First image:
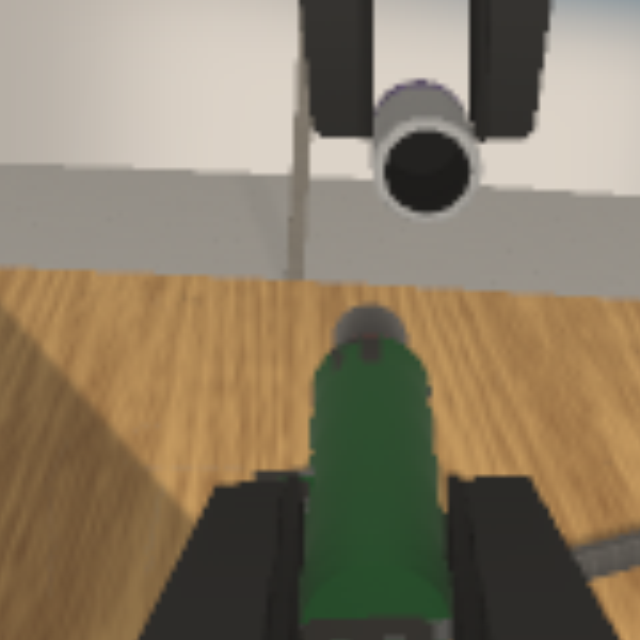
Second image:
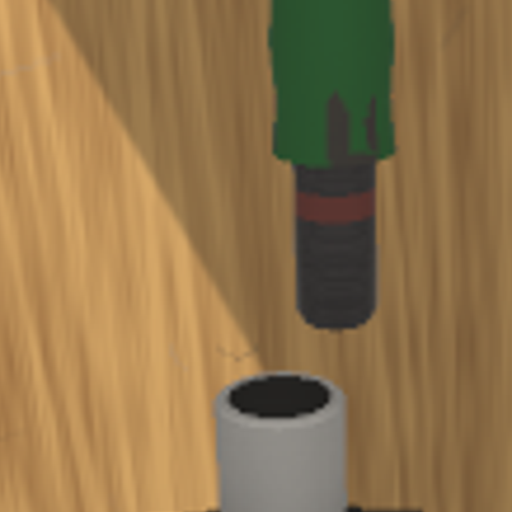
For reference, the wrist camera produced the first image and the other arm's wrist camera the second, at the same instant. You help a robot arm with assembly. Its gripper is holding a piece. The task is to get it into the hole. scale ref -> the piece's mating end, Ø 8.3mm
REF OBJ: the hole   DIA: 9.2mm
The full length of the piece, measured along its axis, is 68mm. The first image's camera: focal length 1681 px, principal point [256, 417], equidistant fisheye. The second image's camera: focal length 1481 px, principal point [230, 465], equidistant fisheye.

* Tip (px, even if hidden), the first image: [369, 335]
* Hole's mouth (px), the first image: [427, 171]
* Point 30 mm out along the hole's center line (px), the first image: [441, 248]
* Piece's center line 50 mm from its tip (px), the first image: [374, 528]
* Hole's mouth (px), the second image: [279, 396]
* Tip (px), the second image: [336, 317]
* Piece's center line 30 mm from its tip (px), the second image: [331, 28]
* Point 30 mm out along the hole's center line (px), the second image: [269, 71]
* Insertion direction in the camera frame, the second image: [0.04, 0.89, 0.45]
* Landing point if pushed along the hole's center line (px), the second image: [336, 319]
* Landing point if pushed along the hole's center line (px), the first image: [369, 334]

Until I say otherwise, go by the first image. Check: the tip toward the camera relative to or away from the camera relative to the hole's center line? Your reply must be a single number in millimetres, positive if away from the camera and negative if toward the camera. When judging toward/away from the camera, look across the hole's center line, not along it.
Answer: 18

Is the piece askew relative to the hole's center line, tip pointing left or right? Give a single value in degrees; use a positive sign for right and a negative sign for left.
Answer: 0

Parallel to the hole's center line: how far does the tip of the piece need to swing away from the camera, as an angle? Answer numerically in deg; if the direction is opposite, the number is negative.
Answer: 0
